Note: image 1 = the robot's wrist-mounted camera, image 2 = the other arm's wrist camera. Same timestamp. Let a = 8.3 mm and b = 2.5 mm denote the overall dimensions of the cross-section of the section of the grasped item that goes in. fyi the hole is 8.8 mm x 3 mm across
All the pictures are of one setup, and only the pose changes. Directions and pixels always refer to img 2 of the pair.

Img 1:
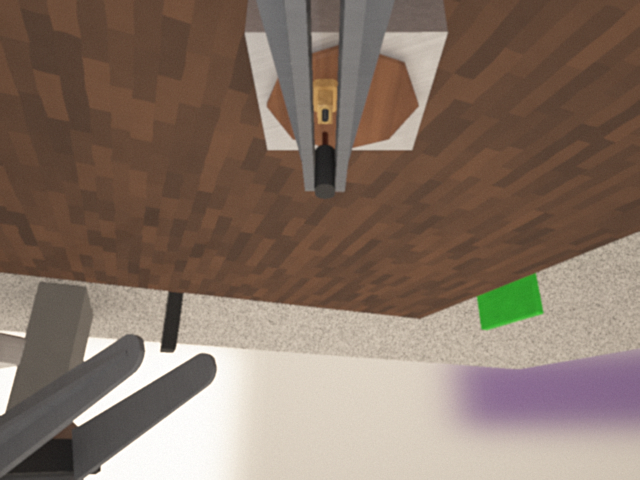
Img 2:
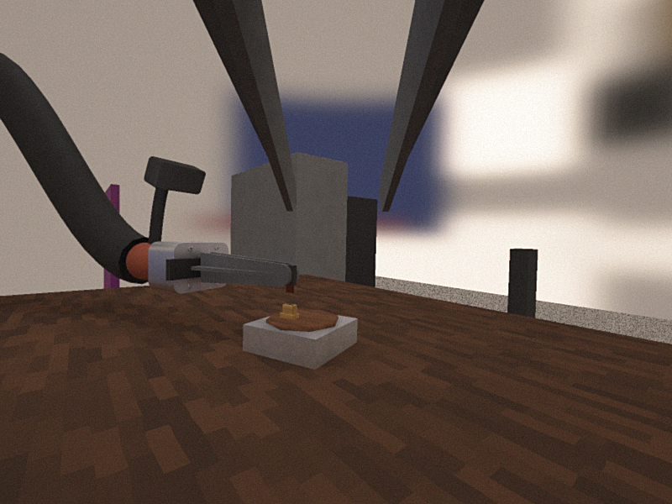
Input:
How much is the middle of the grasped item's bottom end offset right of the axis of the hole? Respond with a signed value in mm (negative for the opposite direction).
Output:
0.0
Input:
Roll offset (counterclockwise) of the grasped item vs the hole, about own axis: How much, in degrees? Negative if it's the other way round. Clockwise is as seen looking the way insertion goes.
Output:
0
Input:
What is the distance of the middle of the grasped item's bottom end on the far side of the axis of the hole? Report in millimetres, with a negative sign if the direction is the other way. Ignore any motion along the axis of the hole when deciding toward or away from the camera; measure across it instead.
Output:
0.0
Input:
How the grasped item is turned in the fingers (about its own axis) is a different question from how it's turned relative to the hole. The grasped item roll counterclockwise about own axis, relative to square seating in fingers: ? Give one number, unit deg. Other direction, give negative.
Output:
0
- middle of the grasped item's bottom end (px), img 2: (290, 292)
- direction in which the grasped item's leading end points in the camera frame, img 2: [-0.02, 1.00, 0.03]

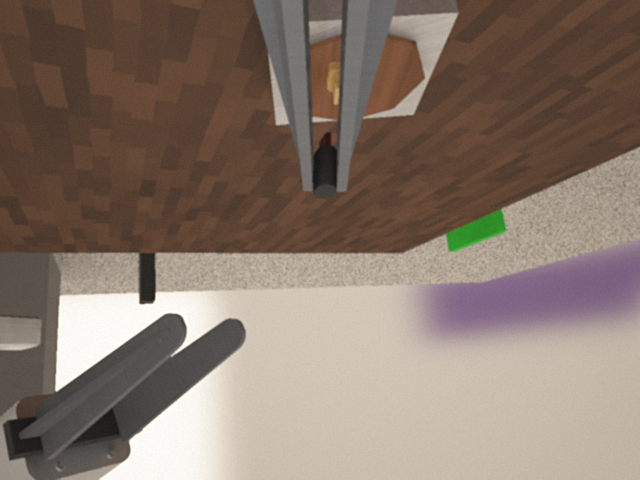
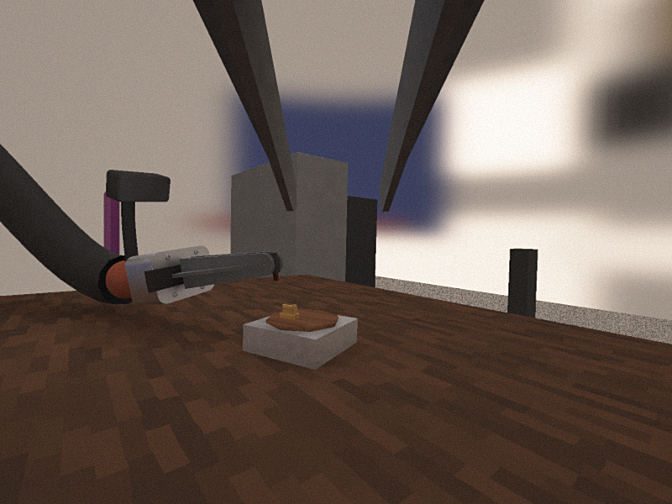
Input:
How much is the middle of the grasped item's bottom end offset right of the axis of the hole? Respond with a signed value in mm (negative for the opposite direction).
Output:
-12.0
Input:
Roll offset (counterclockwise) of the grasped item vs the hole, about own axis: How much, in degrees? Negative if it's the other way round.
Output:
-23
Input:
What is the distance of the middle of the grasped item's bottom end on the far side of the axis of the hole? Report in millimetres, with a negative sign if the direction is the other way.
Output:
-3.4
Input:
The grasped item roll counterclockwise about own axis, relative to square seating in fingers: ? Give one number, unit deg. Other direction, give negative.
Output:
-25
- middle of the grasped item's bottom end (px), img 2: (276, 280)
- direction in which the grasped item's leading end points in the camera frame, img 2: [0.16, 0.99, 0.06]

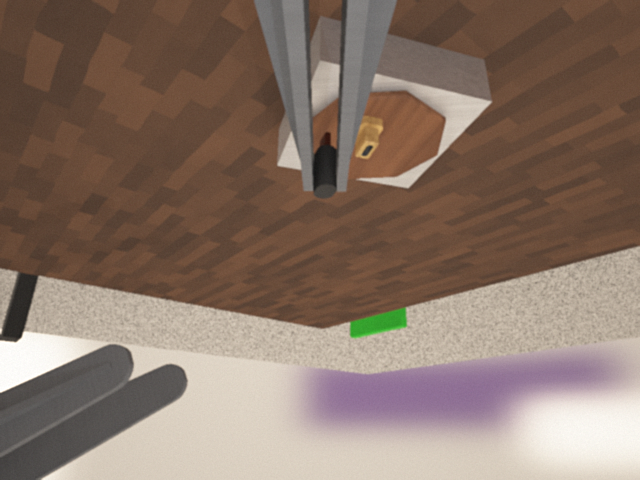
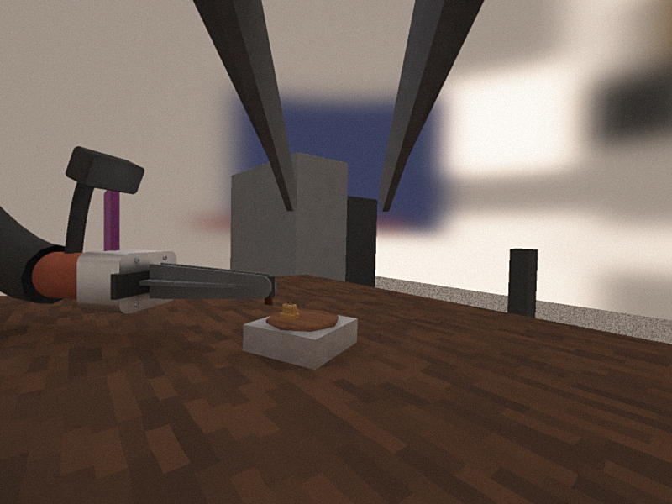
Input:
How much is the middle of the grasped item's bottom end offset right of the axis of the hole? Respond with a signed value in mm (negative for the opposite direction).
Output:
-18.4
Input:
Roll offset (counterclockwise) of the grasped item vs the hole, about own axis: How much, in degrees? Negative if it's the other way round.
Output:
-3
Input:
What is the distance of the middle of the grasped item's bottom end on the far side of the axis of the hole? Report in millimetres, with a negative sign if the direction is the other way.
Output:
-12.1
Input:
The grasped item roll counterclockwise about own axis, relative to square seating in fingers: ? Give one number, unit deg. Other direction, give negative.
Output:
-20
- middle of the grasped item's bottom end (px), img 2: (268, 304)
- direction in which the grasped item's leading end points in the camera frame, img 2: [-0.02, 1.00, 0.03]

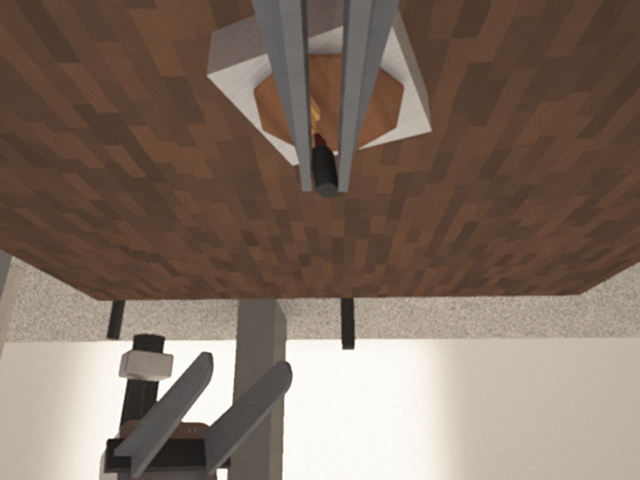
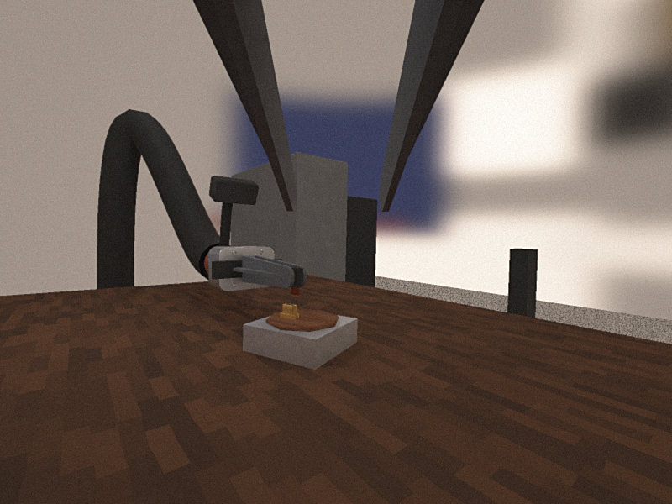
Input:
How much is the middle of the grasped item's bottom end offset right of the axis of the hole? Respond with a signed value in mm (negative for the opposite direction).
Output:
4.5
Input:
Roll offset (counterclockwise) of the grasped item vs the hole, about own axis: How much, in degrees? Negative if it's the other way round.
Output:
3
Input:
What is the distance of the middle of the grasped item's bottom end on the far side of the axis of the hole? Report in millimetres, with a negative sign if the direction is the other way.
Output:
6.4
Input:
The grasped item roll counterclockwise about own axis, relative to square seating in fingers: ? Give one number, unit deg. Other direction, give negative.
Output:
27
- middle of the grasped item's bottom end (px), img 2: (294, 294)
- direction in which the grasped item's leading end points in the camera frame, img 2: [-0.08, 0.99, -0.08]

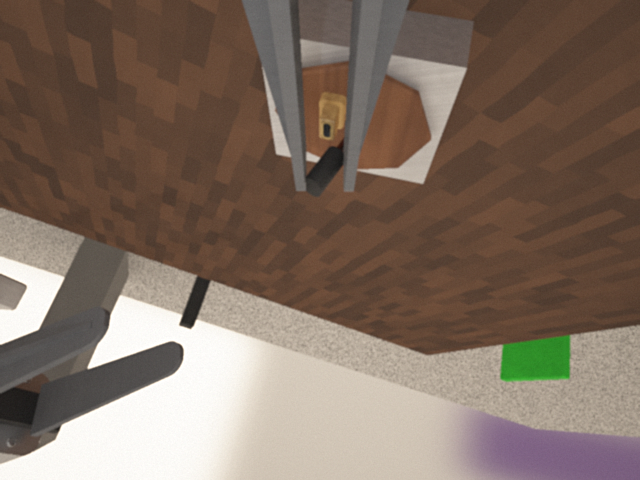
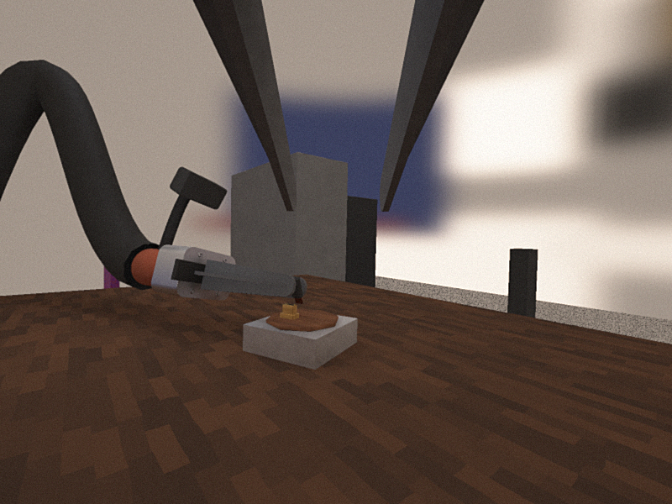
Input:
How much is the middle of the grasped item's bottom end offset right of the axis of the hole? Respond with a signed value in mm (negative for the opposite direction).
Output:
8.7
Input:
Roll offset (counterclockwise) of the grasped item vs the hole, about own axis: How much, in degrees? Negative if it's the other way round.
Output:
-4
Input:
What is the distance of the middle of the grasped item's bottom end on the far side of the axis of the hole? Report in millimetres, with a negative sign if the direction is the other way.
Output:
3.5
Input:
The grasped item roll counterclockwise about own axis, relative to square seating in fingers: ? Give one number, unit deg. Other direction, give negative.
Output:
-5
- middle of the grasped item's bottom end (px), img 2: (299, 303)
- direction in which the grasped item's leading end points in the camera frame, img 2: [0.16, 0.94, 0.30]
